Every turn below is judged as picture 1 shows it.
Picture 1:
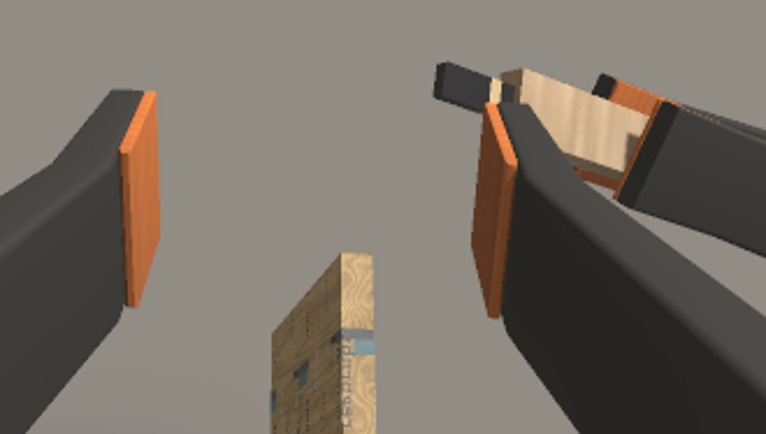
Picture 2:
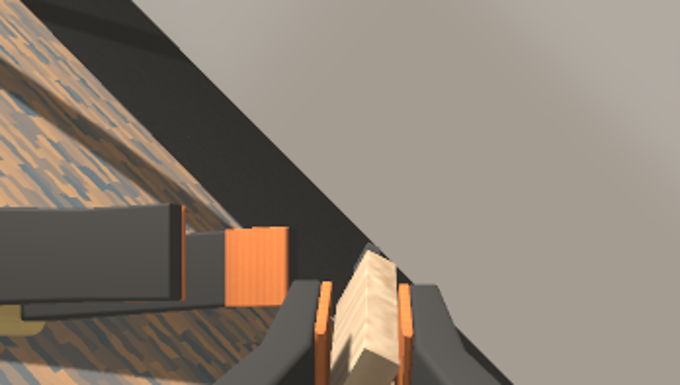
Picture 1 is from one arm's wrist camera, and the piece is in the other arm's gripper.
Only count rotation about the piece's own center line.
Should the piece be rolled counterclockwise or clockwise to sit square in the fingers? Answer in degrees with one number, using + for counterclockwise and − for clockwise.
-26
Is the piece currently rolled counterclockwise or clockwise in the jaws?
Counterclockwise
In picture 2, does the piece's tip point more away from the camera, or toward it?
Away
